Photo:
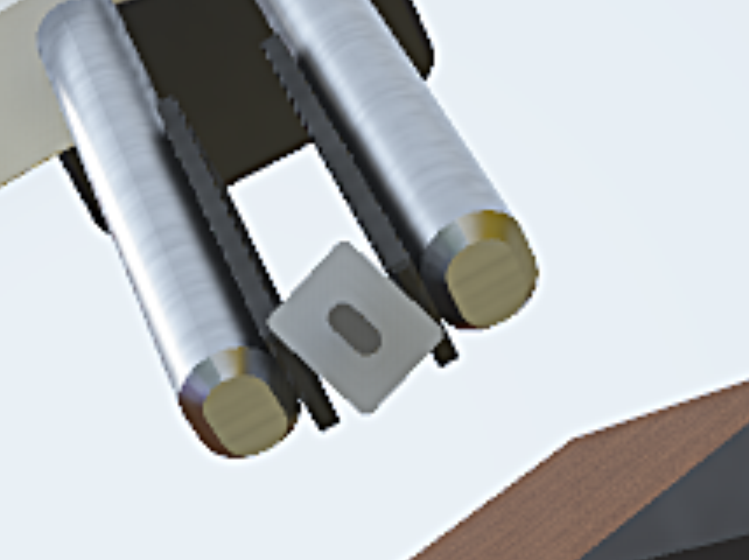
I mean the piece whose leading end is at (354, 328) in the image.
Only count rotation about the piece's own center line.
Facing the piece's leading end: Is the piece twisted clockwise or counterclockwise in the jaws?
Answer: Counterclockwise

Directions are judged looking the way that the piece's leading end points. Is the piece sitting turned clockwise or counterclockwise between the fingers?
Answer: Clockwise

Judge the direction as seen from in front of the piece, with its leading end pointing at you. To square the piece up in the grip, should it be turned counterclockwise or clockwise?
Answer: Clockwise

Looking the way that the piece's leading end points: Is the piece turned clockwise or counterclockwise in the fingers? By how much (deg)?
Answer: 18.4° clockwise
